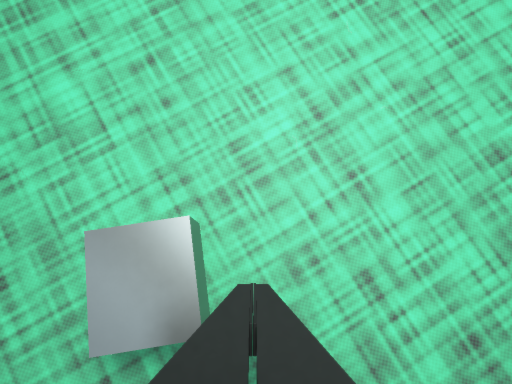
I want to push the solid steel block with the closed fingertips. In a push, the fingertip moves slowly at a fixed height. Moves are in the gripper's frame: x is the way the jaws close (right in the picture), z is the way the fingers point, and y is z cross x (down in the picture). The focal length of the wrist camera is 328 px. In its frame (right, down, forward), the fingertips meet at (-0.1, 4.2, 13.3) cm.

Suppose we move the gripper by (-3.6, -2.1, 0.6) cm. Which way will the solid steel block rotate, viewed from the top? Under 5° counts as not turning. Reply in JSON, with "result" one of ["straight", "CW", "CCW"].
{"result": "CCW"}
